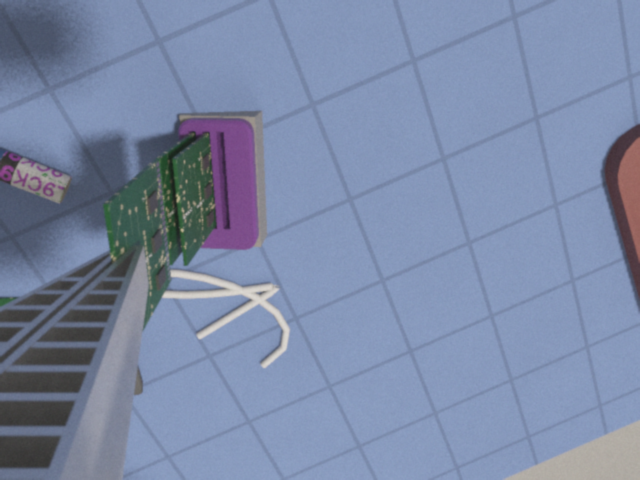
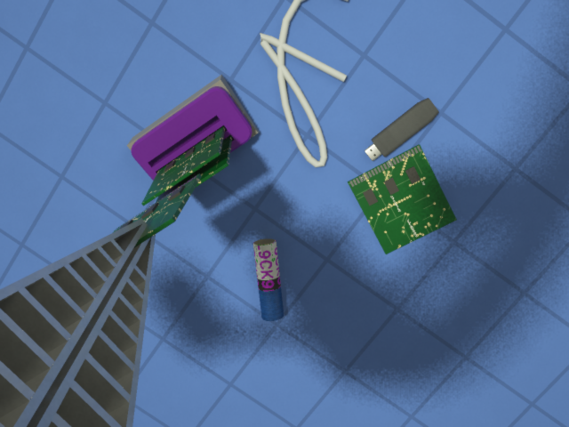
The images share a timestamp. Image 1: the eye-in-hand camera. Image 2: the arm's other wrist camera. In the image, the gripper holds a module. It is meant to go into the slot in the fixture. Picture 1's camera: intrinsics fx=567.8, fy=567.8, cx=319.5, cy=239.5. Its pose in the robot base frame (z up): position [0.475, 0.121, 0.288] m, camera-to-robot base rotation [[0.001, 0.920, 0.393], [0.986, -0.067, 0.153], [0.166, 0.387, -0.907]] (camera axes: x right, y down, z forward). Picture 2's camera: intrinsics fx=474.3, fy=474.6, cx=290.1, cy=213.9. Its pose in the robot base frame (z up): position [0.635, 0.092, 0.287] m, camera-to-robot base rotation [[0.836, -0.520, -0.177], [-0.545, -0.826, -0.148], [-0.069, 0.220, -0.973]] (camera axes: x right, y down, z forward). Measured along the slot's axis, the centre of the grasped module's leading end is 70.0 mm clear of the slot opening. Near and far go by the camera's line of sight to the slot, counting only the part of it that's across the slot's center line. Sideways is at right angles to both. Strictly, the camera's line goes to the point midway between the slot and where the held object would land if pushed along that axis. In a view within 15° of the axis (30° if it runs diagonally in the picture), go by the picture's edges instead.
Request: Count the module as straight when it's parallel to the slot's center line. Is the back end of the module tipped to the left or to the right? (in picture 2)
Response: left
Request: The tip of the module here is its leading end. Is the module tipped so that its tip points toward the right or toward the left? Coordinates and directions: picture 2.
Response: Its tip points toward the right.
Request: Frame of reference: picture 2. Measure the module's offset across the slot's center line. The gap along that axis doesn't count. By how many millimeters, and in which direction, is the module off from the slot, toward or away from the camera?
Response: 8 mm away from the camera
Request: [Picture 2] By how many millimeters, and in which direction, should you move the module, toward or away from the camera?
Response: 8 mm toward the camera
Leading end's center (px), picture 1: (163, 222)
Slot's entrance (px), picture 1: (223, 182)
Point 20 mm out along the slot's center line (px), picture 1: (212, 195)
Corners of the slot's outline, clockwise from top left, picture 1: (216, 131), (223, 131), (230, 229), (223, 229)
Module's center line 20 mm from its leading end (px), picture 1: (148, 242)
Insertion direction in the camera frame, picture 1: [0.09, -0.39, 0.92]
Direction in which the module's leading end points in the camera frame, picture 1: [0.00, -0.37, 0.93]
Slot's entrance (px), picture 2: (183, 141)
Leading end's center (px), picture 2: (158, 202)
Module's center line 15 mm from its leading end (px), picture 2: (148, 215)
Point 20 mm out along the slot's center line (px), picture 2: (178, 152)
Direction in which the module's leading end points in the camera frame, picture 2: [0.00, -0.37, 0.93]
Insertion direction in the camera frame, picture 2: [-0.07, -0.43, 0.90]
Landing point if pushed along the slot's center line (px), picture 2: (179, 153)
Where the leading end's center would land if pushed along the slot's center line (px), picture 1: (213, 169)
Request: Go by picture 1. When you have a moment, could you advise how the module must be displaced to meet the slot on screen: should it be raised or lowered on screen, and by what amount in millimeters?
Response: Lowered, 6 mm
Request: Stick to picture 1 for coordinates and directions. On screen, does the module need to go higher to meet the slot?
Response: No
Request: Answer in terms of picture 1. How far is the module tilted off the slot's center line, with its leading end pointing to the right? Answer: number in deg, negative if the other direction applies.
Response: -5
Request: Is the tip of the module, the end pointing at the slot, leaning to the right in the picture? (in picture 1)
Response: No
